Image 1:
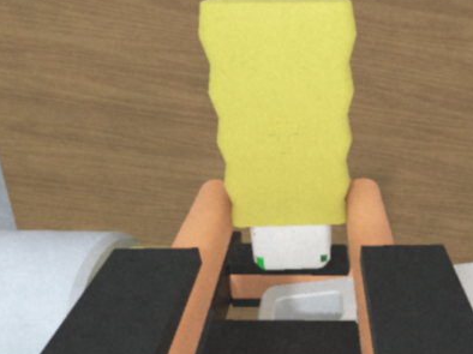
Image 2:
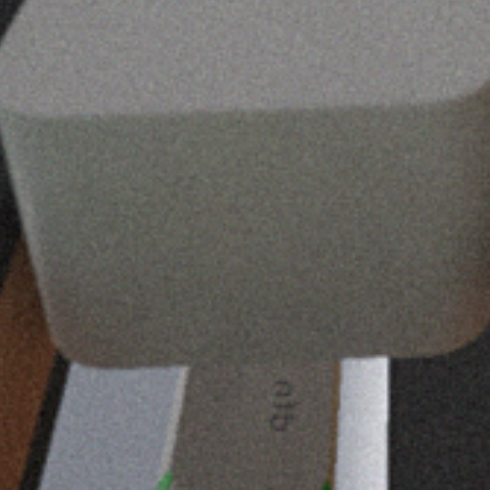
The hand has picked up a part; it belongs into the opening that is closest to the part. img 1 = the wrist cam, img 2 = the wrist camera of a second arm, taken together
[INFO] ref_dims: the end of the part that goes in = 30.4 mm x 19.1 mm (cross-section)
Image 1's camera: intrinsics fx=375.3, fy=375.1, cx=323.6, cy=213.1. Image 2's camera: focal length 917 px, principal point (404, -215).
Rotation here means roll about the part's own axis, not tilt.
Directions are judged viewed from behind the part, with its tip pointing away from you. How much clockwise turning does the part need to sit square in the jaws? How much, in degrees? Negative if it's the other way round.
1.8
